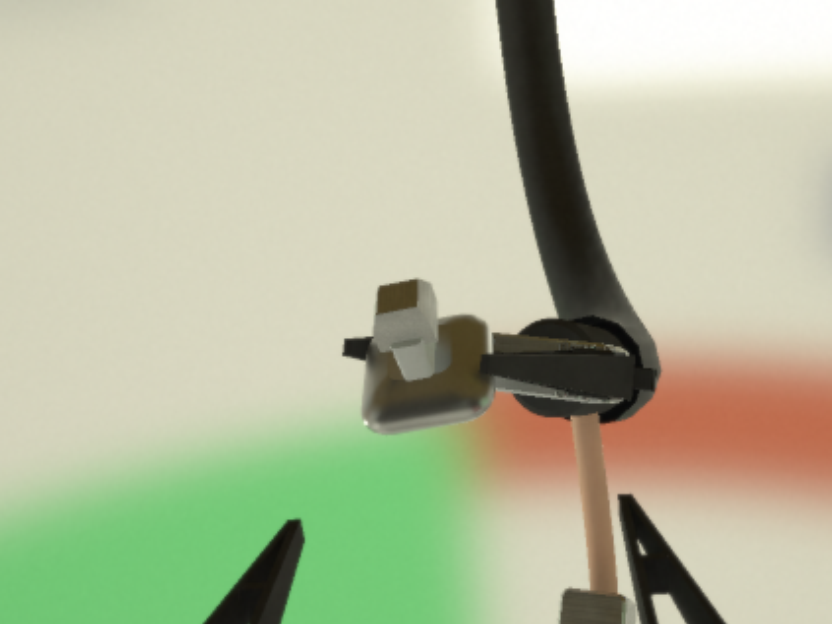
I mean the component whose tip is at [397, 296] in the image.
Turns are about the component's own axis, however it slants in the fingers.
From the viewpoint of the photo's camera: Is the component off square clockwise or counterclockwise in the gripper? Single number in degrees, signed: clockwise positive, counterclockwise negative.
-22
